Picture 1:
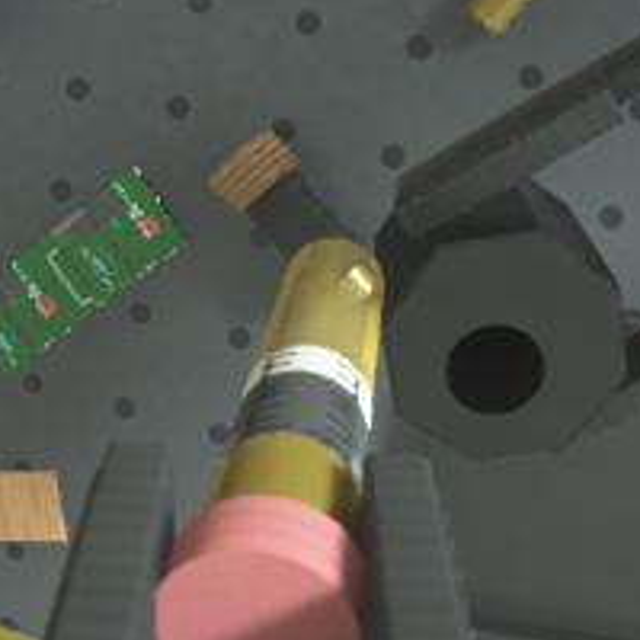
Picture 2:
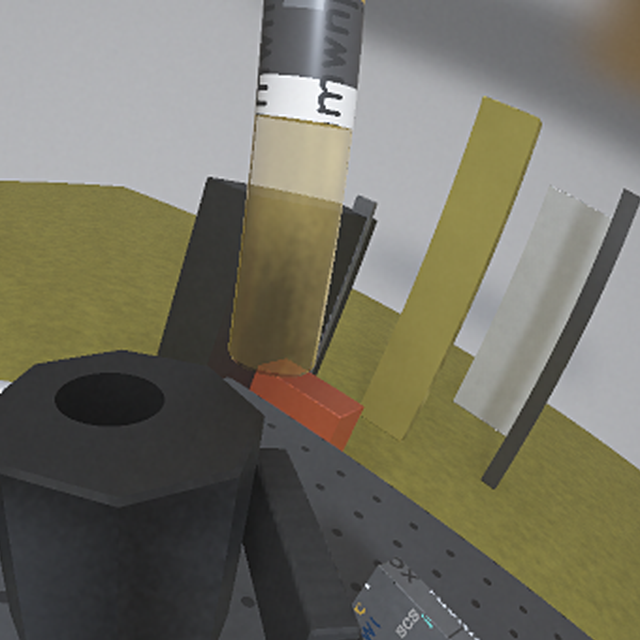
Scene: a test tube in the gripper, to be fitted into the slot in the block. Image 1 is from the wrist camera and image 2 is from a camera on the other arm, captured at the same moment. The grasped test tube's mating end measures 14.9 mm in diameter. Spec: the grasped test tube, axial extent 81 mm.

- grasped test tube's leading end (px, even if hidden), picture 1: (335, 281)
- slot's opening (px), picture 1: (495, 370)
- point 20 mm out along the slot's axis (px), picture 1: (512, 432)
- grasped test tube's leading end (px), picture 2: (270, 361)
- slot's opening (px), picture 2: (109, 397)
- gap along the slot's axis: 1 mm
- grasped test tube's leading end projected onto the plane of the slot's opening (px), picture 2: (270, 364)
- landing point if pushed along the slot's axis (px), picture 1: (335, 280)

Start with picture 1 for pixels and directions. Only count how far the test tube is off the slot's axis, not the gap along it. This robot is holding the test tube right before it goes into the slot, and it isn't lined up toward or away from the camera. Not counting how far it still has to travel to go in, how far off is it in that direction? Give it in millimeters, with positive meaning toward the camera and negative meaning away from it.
+19 mm

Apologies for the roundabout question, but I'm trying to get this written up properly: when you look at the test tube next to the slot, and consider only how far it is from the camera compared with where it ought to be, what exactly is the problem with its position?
It's too close to the camera

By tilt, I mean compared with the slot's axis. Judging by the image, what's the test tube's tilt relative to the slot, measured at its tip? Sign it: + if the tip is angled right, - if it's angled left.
4°

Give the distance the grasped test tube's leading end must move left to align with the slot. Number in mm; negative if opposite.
-23

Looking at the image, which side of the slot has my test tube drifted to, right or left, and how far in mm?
Left, 23 mm
